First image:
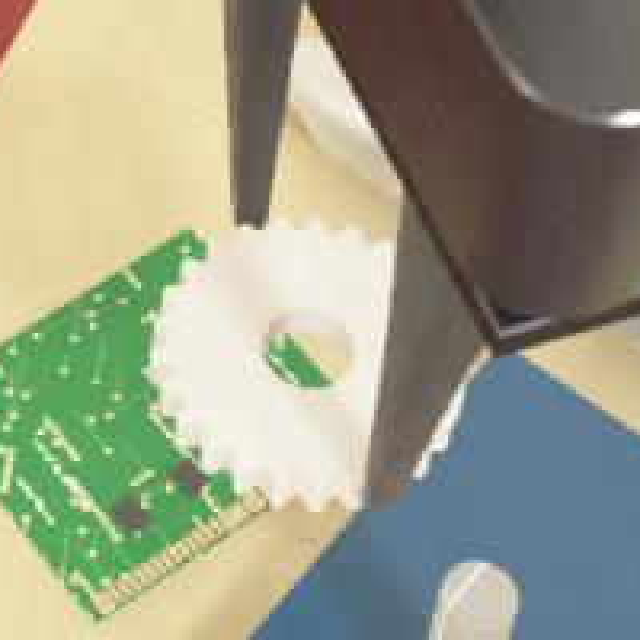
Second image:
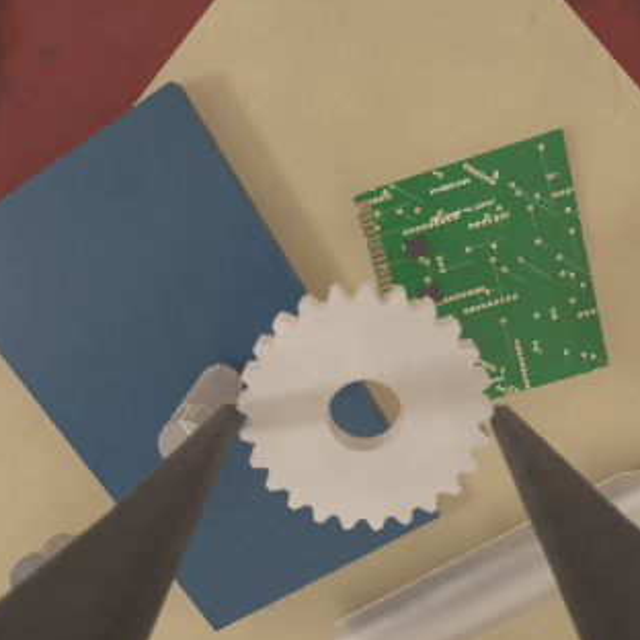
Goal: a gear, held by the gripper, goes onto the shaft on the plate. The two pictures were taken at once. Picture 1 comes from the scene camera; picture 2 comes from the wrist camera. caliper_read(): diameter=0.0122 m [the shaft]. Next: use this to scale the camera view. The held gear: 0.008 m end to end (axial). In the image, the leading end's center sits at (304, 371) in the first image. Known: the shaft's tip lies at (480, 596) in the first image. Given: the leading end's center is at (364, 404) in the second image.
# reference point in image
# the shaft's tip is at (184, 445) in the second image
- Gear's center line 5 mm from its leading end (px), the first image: (307, 356)
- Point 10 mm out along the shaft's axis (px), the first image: (488, 569)
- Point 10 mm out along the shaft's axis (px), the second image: (174, 461)
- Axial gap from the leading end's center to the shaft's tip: 10.2 mm
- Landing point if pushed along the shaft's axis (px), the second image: (364, 389)
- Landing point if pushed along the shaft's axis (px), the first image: (300, 401)

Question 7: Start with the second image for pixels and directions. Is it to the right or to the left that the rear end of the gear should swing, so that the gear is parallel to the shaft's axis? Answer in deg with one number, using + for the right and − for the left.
0

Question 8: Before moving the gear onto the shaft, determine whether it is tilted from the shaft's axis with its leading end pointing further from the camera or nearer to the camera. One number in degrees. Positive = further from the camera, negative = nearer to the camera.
0

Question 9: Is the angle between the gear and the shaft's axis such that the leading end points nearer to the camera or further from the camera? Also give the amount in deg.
0°

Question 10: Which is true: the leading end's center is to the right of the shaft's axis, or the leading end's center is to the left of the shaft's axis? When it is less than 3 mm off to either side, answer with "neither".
Right

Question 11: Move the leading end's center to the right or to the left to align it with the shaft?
Left

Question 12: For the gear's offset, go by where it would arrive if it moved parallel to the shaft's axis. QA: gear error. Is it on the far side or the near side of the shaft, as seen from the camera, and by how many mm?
Near side, 26.9 mm

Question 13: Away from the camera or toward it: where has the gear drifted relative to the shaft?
Toward it
